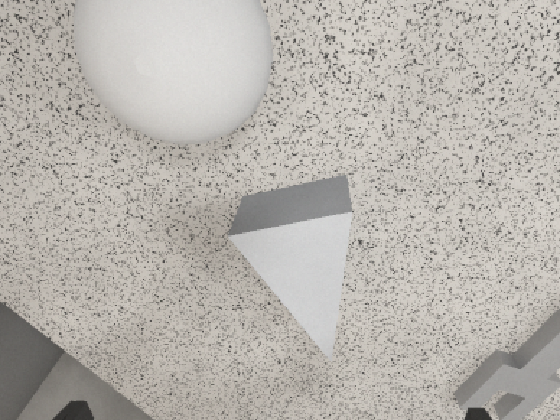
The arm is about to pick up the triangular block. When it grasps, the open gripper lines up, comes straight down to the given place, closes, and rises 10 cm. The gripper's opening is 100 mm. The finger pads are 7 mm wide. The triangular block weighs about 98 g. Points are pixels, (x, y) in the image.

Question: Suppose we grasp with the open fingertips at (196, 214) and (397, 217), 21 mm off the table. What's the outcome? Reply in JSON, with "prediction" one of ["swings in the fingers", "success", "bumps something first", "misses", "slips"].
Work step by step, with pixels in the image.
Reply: Way in: clear.
The fingers overlap it by 20 mm from their tips.
Width at the pads: 54 mm
Once gripped, the pads press on it head-on.
Weight: about 98 g
Center of mass: (306, 253), 26 mm horizontally from the middle of where it's gripped
The pads can hold that.
Answer: {"prediction": "success"}
